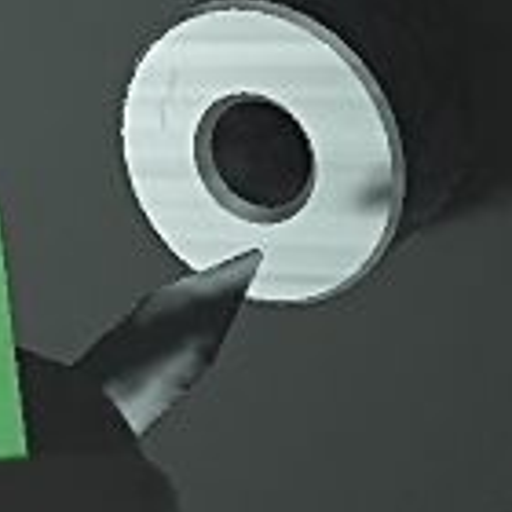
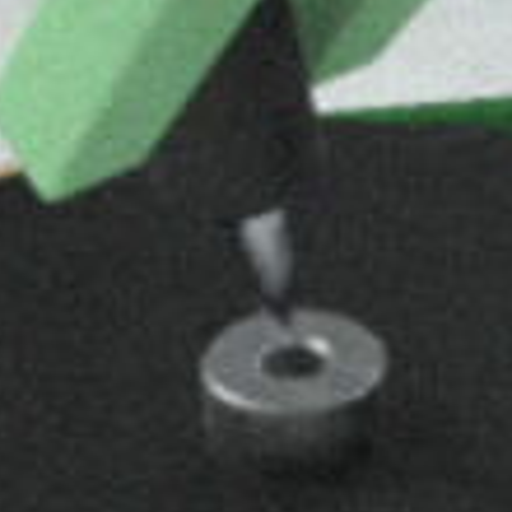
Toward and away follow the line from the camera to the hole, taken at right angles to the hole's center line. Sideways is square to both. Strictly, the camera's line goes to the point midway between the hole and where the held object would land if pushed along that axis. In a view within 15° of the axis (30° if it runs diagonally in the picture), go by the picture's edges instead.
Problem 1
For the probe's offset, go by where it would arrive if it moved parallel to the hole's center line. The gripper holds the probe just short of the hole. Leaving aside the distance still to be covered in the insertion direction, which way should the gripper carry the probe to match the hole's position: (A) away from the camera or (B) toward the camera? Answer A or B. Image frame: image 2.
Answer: A
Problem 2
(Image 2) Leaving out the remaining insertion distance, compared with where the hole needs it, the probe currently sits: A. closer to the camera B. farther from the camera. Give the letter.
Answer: A
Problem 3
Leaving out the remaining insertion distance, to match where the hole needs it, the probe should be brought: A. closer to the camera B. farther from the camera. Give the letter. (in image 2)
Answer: B
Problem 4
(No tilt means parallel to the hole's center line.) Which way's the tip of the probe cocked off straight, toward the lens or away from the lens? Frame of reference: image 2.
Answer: Away
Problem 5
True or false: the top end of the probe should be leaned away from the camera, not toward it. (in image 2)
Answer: True
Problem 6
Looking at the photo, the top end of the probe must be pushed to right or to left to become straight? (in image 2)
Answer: right
